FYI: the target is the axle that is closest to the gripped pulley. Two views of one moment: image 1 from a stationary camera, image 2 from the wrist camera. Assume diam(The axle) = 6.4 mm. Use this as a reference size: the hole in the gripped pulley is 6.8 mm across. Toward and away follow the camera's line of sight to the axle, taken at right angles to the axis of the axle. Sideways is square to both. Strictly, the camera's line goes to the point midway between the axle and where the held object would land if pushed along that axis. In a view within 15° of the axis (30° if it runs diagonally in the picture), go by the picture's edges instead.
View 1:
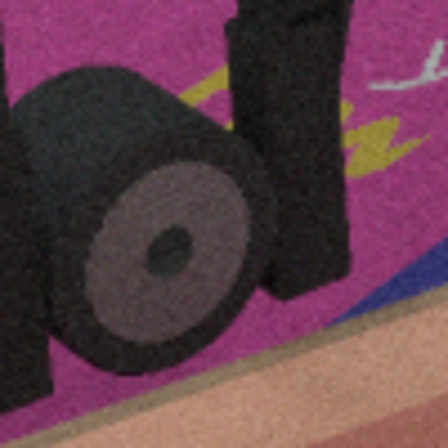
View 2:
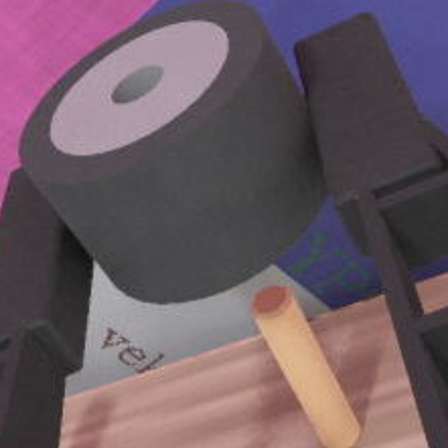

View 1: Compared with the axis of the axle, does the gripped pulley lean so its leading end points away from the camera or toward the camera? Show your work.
Leading end at [169, 253]
20 mm back along its center line: [75, 188]
If it were straight, that would be at [86, 185]
The difference has a component of 7.0 px toward the camera
At about 6.46 px/mm, that's 7.0 / 6.46 = 1.1 mm
Its tail end leans asin(1.1 / 20) = 3° that way, so its leading end points away from the camera
Final answer: away
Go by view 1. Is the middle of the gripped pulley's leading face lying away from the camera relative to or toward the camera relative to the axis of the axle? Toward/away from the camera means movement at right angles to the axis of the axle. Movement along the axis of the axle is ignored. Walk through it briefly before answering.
View 1: leading end at [169, 253], axle at [265, 378]
View 2: leading end at [217, 206], axle at [269, 299]
Let g be the gap along the axis, d the offset away from view 1's camera, and s the offset downward in view 1
s ≈ -4.2 mm
In view 1 it looks 17.8 mm out along the axis: 0.68 g - 0.74 d - 0.01 s = 17.8
In view 2 it looks 12.9 mm out along the axis: 0.74 g + 0.41 d + 0.53 s = 12.9
Solving: g = 22.4 mm, d = -3.5 mm
Final answer: toward
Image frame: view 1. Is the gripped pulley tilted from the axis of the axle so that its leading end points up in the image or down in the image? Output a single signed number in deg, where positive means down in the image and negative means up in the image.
-3
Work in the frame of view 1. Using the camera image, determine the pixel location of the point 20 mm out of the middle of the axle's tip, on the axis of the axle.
[175, 304]
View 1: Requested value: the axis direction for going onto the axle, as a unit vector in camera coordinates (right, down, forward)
[0.47, 0.34, -0.82]
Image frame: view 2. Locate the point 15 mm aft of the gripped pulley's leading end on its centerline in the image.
[159, 118]
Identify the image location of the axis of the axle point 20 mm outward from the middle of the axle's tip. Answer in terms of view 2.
[215, 196]
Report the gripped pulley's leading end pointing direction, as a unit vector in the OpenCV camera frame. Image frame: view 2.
[0.47, 0.75, 0.47]
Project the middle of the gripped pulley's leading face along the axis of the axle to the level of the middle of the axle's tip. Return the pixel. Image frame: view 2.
[280, 324]
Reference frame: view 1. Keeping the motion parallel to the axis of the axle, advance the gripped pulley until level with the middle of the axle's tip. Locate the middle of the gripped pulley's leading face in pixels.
[270, 334]
